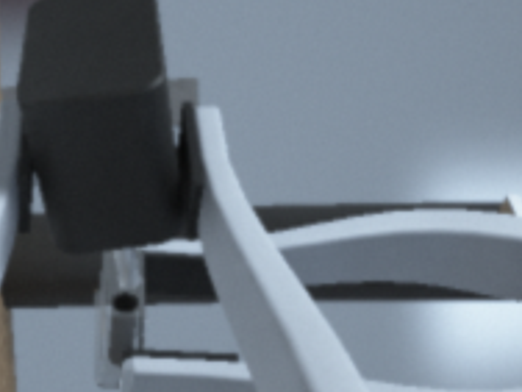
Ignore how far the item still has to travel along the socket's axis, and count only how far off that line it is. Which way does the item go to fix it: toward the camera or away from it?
Away from the camera, 5.6 mm.
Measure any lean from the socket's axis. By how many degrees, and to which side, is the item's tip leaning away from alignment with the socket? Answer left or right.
11 degrees, right
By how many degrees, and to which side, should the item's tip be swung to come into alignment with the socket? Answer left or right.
11 degrees, left
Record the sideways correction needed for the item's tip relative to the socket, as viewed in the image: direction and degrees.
Left, 11°
